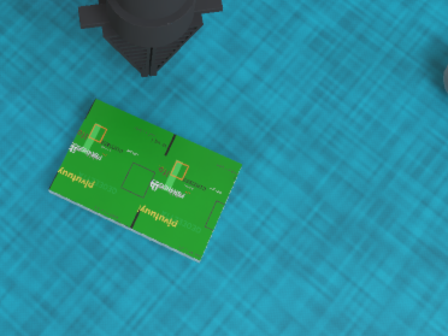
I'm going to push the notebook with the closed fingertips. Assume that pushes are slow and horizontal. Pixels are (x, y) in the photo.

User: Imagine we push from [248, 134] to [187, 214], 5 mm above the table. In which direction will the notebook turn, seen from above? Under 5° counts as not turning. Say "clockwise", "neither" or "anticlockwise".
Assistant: clockwise
